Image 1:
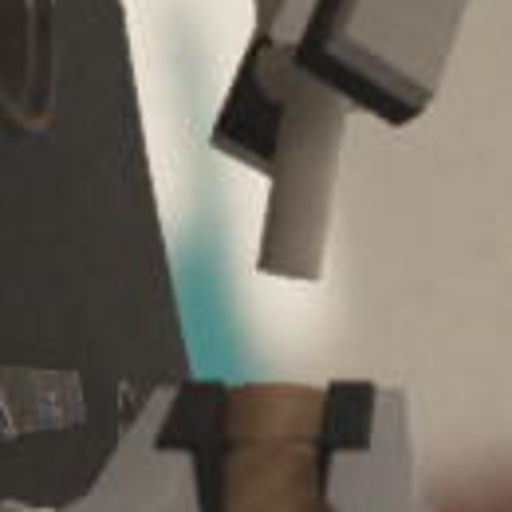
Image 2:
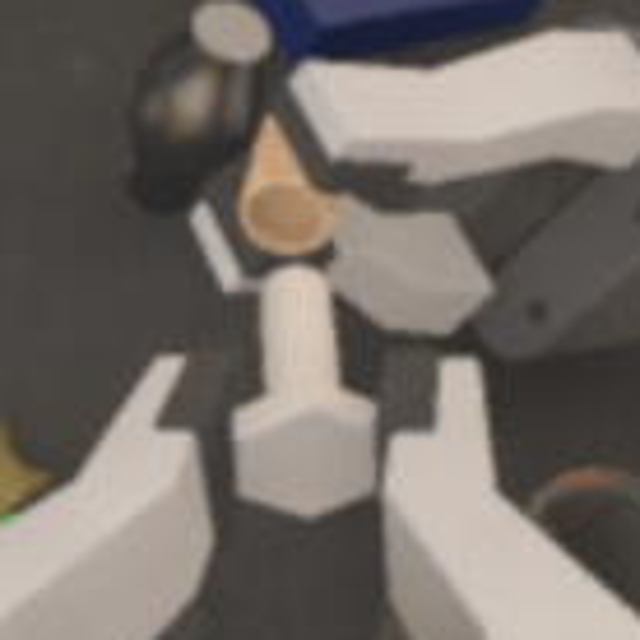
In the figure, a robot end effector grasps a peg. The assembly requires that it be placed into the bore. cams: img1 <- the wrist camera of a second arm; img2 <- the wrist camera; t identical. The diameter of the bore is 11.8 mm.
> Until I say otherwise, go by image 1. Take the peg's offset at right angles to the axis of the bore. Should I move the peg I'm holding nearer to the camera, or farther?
I should move it farther.
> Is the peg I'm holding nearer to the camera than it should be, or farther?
It's nearer than it should be.
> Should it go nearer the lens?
No
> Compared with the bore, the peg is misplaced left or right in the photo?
Right
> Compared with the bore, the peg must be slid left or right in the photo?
Left
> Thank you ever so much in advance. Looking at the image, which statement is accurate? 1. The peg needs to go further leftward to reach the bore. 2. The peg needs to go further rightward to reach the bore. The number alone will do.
1
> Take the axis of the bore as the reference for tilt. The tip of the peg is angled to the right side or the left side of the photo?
It is angled to the left side.
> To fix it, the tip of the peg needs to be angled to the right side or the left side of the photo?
It needs to be angled to the right side.
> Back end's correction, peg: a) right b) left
b
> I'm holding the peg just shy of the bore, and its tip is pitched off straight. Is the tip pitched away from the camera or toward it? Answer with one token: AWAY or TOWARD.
AWAY
